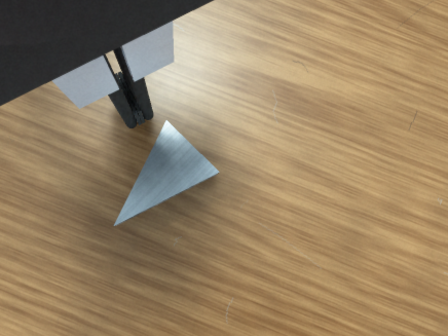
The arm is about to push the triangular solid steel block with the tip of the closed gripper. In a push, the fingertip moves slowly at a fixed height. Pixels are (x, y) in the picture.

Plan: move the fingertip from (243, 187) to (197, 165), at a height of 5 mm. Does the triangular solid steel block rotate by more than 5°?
Yes.
